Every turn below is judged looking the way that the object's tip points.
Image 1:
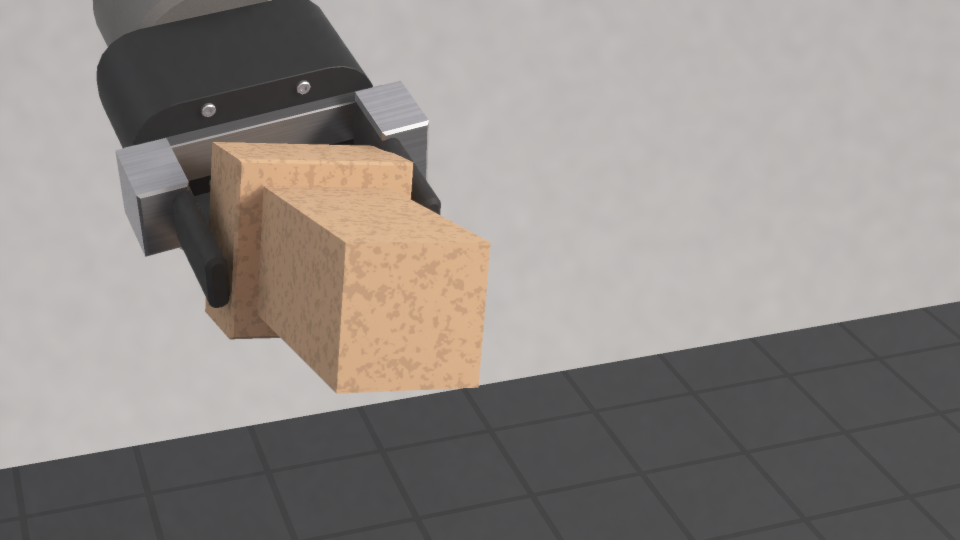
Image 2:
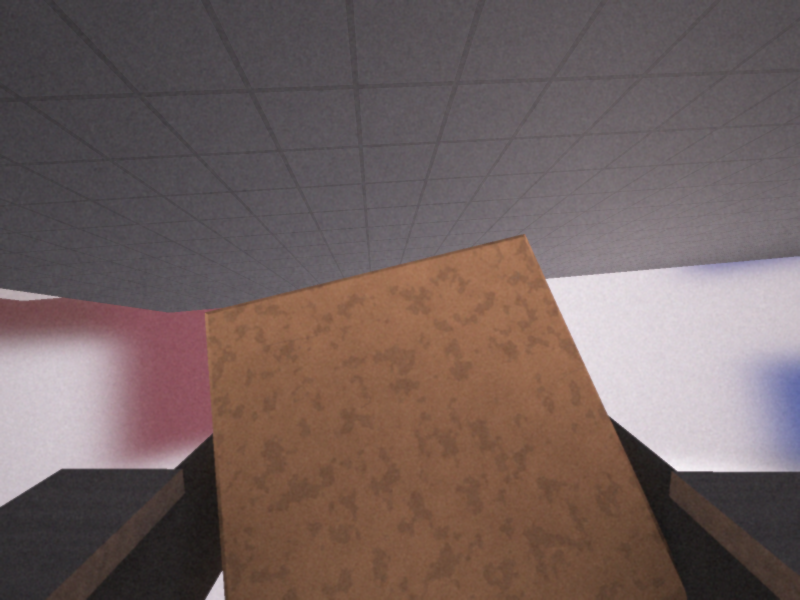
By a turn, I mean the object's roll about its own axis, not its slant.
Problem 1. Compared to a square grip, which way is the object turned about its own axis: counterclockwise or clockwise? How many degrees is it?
Counterclockwise, 15°

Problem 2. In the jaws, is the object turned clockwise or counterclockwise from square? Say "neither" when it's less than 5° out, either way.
Counterclockwise
